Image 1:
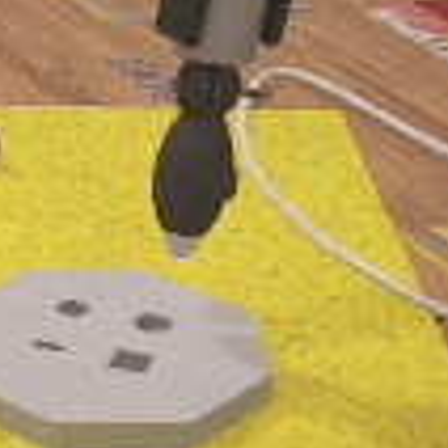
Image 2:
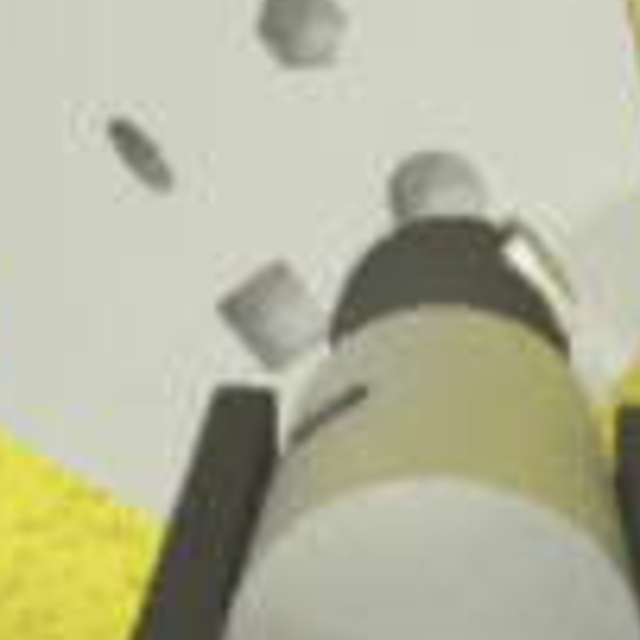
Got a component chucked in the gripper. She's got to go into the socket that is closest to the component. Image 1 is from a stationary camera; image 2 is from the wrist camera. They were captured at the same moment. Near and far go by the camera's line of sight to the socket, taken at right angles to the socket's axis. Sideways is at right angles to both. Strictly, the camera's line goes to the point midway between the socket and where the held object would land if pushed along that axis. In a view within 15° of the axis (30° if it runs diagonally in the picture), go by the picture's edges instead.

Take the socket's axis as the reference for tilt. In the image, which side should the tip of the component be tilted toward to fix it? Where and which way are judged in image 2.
Right

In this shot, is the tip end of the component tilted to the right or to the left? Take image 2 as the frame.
It's tilted to the left.

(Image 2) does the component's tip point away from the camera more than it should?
yes

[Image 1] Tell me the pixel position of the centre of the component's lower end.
(179, 255)

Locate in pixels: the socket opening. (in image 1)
(153, 322)

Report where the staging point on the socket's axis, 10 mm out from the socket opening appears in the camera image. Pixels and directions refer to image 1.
(156, 290)

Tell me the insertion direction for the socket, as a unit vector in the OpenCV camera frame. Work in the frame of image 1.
[0.00, 0.82, 0.57]

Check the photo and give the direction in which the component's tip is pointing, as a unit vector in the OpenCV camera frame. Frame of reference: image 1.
[-0.09, 0.90, 0.43]

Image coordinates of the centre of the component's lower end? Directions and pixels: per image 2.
(453, 279)

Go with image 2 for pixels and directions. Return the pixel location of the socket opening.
(436, 201)

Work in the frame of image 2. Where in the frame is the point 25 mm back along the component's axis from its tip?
(450, 347)

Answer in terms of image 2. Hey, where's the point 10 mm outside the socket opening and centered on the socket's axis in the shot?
(420, 228)

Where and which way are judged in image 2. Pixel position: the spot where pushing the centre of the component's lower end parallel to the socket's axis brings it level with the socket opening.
(482, 220)

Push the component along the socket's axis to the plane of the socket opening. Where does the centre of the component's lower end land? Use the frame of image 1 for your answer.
(172, 321)
